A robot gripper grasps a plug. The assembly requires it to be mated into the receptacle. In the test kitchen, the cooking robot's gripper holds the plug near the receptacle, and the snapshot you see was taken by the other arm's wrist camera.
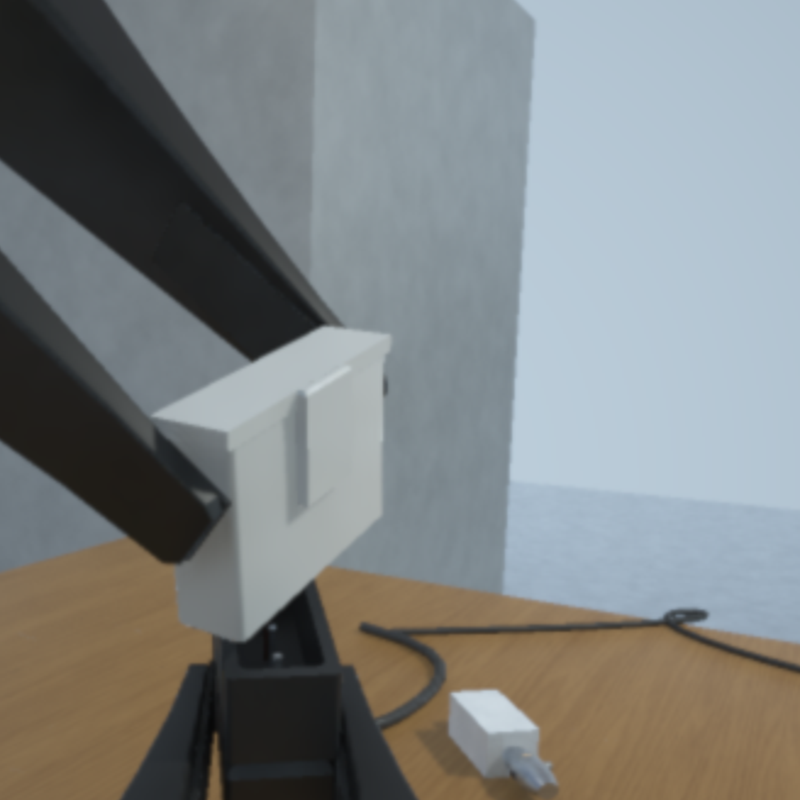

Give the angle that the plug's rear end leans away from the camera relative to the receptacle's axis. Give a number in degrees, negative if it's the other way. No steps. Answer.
-4
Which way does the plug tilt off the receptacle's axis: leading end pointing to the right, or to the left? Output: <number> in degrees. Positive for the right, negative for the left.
3
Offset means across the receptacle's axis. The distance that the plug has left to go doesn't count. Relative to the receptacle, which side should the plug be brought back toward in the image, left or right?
Left
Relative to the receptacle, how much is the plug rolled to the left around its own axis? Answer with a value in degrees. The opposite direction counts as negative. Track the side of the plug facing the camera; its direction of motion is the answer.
38
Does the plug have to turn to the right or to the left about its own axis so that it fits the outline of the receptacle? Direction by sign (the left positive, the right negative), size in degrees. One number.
-38
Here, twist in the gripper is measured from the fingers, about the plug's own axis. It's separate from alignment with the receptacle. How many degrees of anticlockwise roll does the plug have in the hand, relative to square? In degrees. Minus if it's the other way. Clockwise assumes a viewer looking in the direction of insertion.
0
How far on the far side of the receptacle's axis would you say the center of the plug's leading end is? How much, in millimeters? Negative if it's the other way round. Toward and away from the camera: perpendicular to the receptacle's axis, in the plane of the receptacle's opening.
-0.1
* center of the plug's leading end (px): (289, 564)
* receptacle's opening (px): (267, 590)
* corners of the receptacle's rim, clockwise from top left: (222, 533), (288, 531), (326, 666), (239, 669)
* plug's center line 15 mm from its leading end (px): (286, 447)
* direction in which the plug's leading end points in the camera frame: [0.03, 0.91, 0.42]
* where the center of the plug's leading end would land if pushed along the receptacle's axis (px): (289, 591)
